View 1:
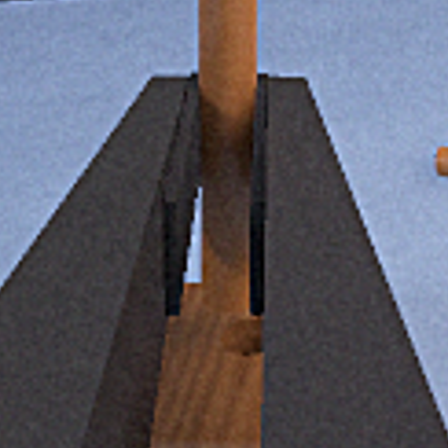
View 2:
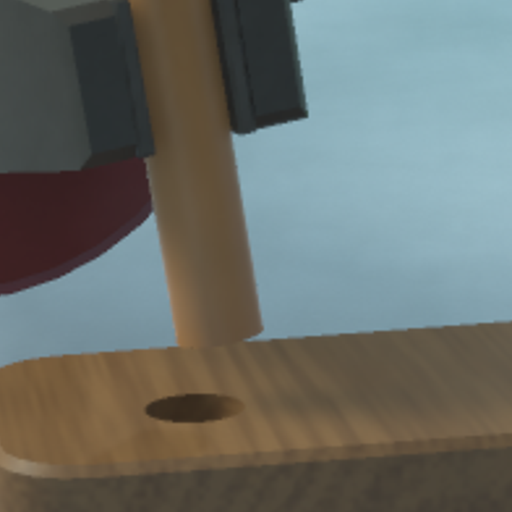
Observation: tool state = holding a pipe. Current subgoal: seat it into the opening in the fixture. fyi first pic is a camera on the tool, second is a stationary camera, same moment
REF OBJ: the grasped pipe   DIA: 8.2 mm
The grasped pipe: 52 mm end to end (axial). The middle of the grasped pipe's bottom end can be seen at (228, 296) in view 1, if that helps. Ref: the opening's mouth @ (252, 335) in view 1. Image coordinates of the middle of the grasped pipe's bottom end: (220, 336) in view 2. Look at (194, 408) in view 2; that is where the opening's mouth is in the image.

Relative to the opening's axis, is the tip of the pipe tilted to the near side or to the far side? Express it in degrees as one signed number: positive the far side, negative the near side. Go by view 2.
-2

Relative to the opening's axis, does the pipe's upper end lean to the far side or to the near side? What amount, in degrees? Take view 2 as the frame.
2° to the far side

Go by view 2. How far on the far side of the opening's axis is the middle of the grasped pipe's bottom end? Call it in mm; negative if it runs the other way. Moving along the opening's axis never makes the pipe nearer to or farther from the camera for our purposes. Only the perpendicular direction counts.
+1.1

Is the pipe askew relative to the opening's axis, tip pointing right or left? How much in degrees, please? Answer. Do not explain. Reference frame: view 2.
8° right

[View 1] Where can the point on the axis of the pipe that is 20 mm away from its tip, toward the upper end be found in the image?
(228, 169)

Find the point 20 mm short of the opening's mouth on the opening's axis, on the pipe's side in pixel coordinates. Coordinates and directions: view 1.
(236, 206)

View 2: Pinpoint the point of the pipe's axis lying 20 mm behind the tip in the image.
(184, 127)

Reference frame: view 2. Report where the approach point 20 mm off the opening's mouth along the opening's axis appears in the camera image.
(187, 200)

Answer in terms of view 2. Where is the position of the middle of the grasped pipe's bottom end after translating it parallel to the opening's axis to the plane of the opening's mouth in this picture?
(222, 403)

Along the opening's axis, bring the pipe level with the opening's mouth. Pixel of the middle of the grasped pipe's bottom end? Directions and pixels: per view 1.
(233, 338)
